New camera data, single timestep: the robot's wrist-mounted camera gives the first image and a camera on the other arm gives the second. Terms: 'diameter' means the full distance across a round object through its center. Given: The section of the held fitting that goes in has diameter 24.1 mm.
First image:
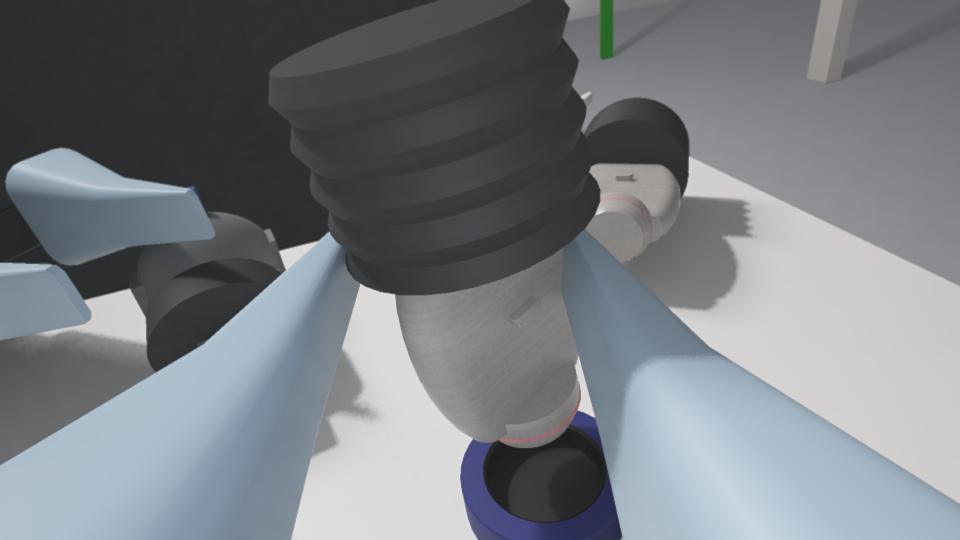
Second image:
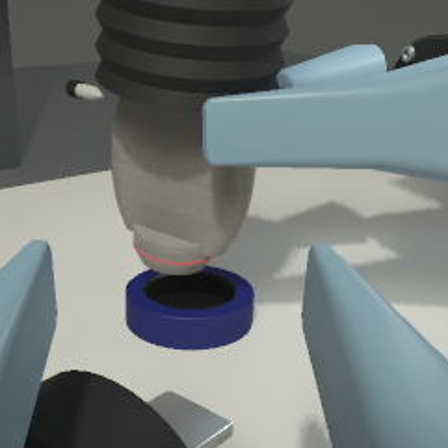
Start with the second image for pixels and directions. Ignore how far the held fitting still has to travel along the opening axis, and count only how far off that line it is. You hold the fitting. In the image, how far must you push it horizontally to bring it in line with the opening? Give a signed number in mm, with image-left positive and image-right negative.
-5 mm
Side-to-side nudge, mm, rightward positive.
5 mm
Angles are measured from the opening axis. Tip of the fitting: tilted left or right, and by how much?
Left by 3°
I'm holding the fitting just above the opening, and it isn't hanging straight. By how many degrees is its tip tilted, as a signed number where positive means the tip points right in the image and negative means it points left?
-3°
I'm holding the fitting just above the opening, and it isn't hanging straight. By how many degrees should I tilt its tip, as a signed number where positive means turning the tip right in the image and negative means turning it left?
3°
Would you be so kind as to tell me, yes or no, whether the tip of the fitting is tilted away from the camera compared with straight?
Yes
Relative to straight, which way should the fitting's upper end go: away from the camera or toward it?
Its upper end should go away from the camera.
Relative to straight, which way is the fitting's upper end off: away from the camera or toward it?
Its upper end is off toward the camera.
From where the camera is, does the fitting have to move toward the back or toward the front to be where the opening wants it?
back
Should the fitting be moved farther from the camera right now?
Yes
